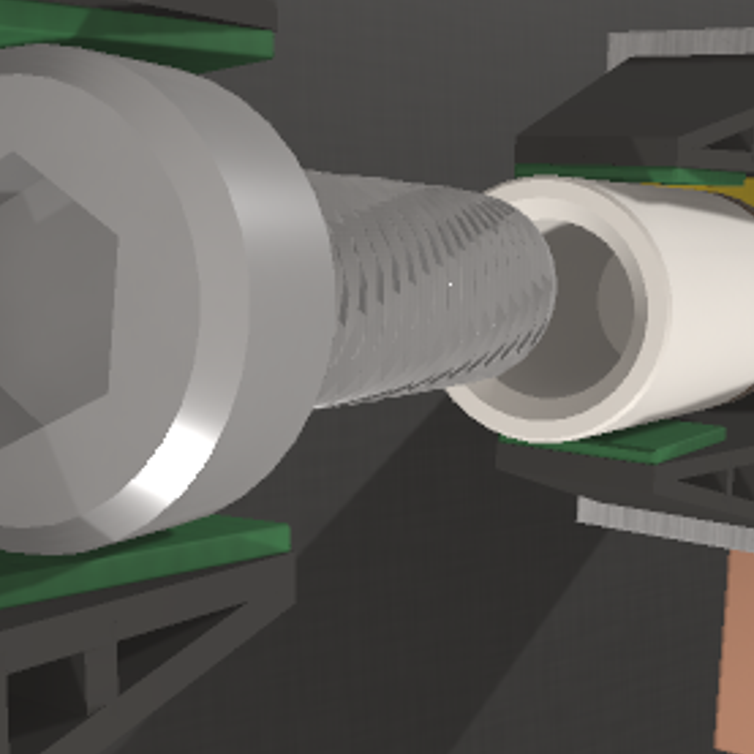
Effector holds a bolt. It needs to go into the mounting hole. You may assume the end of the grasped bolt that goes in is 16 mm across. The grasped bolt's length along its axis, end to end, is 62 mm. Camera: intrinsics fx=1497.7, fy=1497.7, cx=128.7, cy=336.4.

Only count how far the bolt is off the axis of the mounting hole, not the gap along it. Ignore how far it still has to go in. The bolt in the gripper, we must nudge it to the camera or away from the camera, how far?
Away from the camera, 3.6 mm.
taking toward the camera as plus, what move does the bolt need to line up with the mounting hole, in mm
-3.6 mm
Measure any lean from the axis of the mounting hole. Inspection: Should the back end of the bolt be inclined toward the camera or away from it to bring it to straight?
The back end should be inclined 6° away from the camera.
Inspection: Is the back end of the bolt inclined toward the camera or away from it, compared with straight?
The back end is inclined 6° toward the camera.
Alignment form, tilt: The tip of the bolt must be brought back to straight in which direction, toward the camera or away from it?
The tip must be brought back 6° toward the camera.
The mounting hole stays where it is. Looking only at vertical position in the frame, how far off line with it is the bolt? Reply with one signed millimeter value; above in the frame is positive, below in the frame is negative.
+2.4 mm
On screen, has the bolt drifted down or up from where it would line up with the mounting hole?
Up
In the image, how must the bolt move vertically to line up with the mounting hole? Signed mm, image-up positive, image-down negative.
-2.4 mm
